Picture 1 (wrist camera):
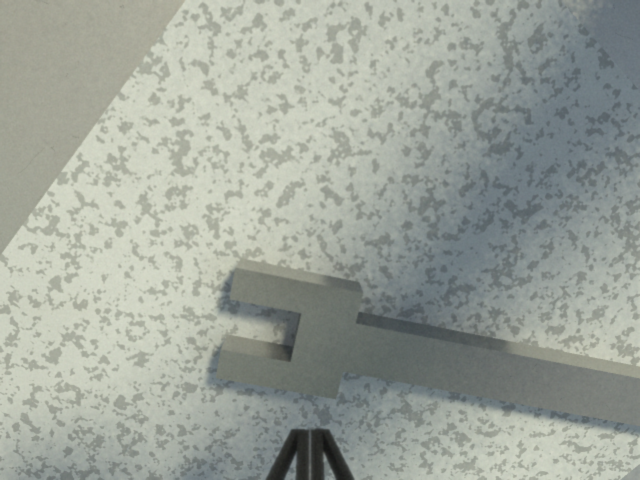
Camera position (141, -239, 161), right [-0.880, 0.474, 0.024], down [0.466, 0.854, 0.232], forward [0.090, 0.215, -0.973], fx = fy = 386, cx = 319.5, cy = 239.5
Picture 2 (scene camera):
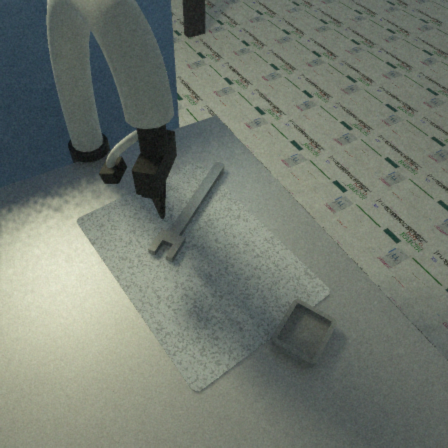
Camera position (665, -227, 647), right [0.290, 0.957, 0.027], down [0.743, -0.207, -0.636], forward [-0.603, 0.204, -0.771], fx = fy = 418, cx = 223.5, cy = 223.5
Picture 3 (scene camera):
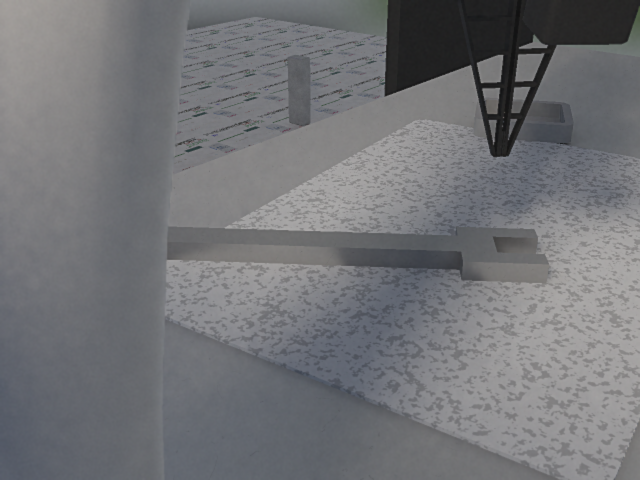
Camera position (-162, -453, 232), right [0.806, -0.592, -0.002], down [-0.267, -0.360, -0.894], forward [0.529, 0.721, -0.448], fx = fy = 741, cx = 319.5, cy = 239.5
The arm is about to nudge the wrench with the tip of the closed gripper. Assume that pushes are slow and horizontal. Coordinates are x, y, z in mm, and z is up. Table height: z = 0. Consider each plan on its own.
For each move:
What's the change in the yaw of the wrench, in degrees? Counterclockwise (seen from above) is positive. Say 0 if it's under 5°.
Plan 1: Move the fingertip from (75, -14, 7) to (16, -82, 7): 19
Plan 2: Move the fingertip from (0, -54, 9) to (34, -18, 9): -11
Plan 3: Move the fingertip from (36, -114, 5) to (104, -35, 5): -28
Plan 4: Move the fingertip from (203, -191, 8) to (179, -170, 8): 0
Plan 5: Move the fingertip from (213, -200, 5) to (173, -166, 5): 0
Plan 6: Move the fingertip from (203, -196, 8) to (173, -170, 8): 0
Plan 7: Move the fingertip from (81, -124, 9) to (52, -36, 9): -11
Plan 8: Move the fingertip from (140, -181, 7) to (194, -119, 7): 28
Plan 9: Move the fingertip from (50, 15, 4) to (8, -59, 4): 13
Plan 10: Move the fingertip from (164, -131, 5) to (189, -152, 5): 0
